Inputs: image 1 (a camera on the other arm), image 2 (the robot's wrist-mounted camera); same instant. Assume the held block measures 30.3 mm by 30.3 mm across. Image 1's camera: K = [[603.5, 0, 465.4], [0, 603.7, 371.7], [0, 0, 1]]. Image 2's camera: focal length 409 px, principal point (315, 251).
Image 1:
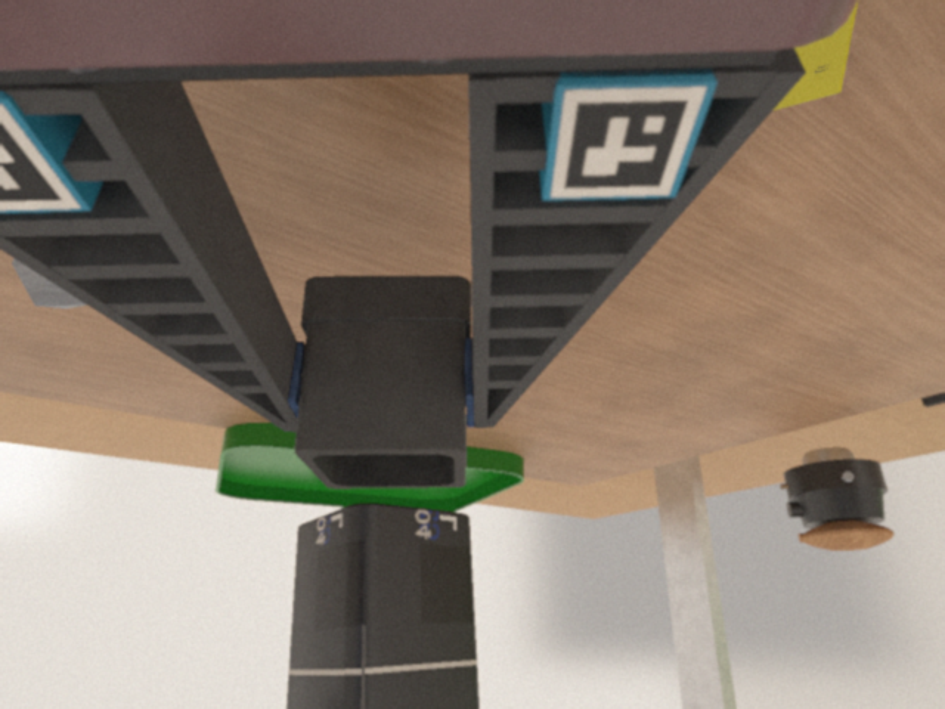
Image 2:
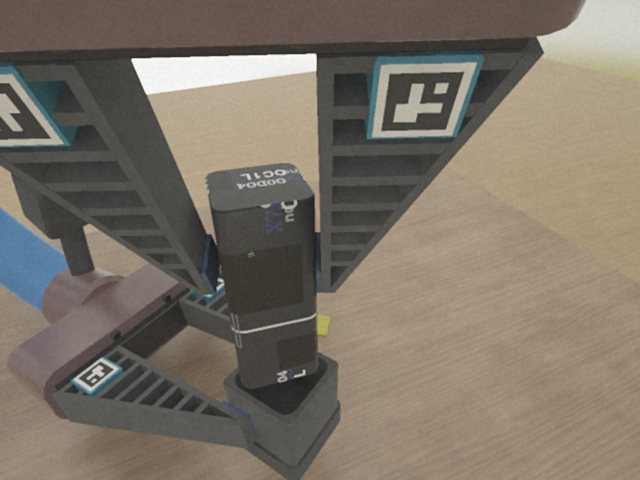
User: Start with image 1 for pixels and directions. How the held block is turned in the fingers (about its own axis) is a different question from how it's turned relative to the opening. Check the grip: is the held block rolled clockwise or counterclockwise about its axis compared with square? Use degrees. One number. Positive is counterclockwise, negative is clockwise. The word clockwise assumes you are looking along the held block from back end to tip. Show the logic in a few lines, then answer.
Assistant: Across its tip, its midline runs from (324, 514) to (435, 525)
Square in the fingers, that would run from (336, 511) to (423, 528)
So it's rolled about 17° counterclockwise
Answer: 17
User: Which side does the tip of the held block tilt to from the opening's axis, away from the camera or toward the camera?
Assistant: away
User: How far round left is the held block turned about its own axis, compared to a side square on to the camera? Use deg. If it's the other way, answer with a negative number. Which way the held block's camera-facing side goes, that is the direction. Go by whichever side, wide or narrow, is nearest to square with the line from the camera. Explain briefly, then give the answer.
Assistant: Across its tip, its midline runs from (324, 514) to (435, 525)
Square to the camera, that would run from (316, 522) to (448, 518)
So it's rolled about 32° right
Answer: -32
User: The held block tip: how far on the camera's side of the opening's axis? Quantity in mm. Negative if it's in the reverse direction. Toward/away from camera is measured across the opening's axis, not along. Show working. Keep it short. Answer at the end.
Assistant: Image 1: tip at (383, 520), opening at (388, 471)
Image 2: tip at (274, 353), opening at (281, 372)
Let g be the gap along the axis, d the offset away from image 1's camera, and s the offset to the right in image 1
s ≈ -0.8 mm
In image 1 it looks 10.8 mm out along the axis: 0.97 g + 0.23 d = 10.8
In image 2 it looks 7.9 mm out along the axis: 0.61 g - 0.61 d + 0.51 s = 7.9
Solving: g = 11.6 mm, d = -2.0 mm
Answer: 2.0
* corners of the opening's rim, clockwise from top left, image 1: (306, 455), (454, 453), (455, 485), (335, 486)
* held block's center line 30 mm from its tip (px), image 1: (382, 669)
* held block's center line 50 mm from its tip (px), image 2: (264, 251)
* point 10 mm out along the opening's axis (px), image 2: (279, 357)
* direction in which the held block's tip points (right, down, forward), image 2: [0.02, 0.83, 0.55]
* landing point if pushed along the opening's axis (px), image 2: (277, 371)
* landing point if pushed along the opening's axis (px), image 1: (385, 469)
